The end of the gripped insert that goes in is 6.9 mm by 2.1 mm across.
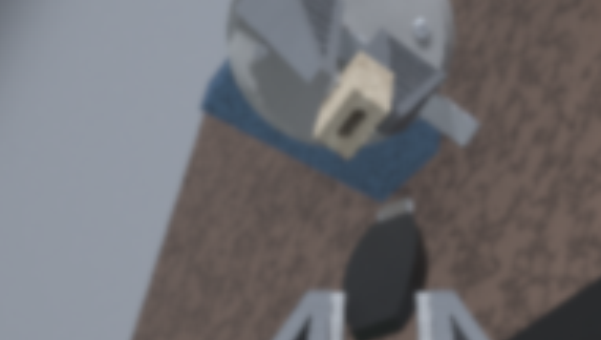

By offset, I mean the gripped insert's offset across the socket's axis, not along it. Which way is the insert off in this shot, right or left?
It's off to the right.
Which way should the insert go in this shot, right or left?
It should go left.
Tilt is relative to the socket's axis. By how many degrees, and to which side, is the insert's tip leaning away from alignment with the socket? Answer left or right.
2 degrees, right
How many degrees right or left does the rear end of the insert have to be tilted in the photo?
2° right.
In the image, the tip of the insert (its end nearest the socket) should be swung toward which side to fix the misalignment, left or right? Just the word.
left
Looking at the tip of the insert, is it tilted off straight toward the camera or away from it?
Away
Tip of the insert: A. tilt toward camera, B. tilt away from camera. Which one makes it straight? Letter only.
A
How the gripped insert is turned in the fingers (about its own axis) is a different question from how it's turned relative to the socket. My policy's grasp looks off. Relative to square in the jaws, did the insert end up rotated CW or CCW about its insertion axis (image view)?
CCW
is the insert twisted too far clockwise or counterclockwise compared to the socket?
clockwise
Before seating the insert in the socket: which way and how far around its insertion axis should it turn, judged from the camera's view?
counterclockwise 30°
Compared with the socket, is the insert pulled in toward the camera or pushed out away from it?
Pushed out
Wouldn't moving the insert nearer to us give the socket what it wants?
Yes
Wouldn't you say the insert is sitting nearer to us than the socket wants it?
No
